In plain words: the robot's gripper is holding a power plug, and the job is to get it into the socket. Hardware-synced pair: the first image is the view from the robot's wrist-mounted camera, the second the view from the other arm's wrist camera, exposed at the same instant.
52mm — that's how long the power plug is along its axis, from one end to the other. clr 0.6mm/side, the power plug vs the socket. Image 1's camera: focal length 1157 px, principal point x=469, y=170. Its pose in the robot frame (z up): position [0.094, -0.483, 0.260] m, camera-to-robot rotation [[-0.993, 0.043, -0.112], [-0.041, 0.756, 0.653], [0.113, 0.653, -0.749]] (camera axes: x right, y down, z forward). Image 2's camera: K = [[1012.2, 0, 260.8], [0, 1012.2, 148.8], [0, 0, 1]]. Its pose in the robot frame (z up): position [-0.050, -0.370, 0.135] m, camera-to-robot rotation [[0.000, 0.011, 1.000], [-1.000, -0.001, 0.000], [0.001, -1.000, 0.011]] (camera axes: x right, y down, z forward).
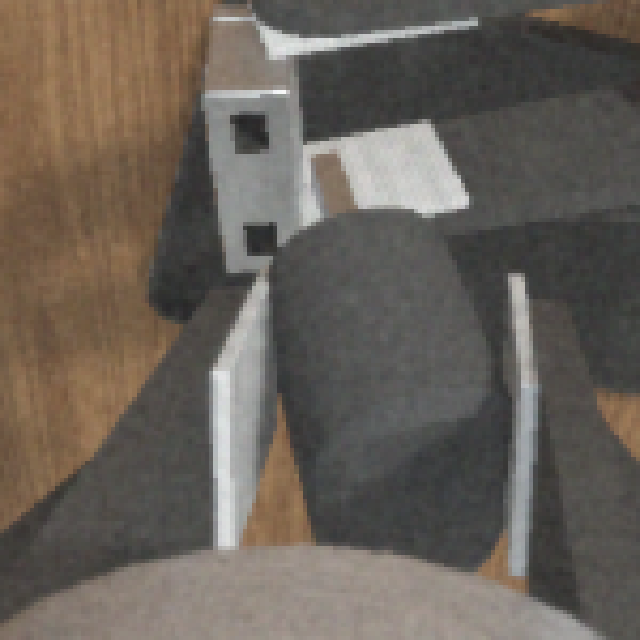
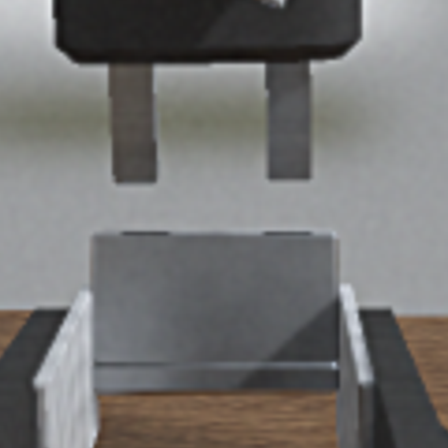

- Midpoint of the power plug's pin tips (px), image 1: x=327, y=222
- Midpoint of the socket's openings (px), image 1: x=256, y=188
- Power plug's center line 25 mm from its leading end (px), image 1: x=367, y=347
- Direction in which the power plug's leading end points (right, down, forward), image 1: [-0.30, -0.65, 0.70]
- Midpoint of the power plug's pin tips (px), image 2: x=213, y=180
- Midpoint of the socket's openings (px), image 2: x=217, y=231
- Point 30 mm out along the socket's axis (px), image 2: x=217, y=38
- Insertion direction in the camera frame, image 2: [0.00, 1.00, -0.02]
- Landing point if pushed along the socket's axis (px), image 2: x=213, y=236
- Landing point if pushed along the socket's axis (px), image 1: x=326, y=186
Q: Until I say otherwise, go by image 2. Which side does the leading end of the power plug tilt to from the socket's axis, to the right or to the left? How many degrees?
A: Right, 2°
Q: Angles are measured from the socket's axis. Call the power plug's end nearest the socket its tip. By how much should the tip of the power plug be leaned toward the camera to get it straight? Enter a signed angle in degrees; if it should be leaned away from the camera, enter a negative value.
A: 12°
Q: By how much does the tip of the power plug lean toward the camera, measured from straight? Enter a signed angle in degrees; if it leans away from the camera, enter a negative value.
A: -12°
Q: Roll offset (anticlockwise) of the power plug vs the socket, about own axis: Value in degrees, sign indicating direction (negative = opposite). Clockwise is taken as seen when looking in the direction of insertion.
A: 0
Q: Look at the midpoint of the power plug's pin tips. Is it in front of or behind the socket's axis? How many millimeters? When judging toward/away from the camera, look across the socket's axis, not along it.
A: In front, 10.8 mm
